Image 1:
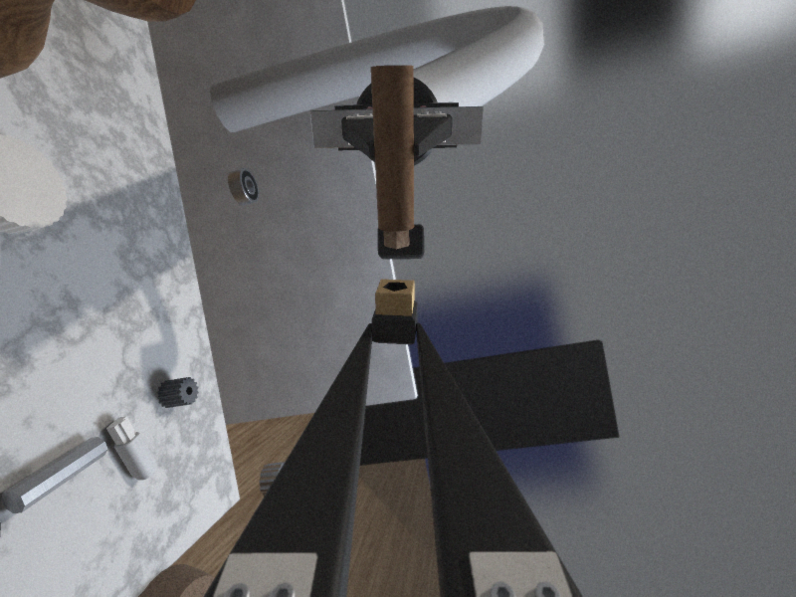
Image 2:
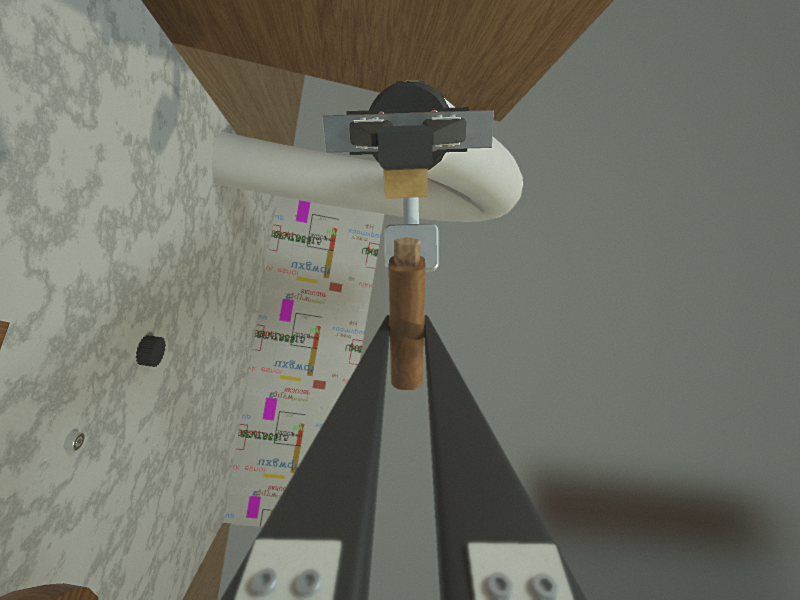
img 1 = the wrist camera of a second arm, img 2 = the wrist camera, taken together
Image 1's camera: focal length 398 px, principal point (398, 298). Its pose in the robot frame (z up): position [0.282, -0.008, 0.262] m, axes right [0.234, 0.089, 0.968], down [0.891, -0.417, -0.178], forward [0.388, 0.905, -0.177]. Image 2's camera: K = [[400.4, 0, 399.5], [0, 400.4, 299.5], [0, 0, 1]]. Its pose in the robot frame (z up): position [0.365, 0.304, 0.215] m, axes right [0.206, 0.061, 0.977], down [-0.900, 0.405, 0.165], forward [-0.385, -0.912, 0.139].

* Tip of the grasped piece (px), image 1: (396, 244)
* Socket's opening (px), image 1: (395, 286)
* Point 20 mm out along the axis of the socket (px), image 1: (395, 240)
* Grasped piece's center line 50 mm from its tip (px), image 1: (393, 113)
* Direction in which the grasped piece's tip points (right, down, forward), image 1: [0.02, 0.89, 0.45]
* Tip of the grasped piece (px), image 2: (407, 241)
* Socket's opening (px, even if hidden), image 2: (404, 194)
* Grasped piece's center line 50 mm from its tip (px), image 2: (406, 349)
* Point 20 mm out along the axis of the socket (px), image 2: (406, 245)
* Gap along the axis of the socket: 17 mm
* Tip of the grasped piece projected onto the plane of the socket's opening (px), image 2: (406, 196)
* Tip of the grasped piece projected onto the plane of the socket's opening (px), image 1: (396, 282)

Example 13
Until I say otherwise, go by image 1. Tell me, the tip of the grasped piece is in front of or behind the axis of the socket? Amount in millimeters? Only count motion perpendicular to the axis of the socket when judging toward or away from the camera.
Behind, 4 mm

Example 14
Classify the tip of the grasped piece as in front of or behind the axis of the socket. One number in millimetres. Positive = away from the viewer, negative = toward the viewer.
4

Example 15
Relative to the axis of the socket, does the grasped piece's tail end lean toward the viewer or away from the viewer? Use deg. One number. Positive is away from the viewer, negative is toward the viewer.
-2

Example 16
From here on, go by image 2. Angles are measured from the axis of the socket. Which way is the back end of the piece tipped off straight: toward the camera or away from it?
The back end is tipped away from the camera.
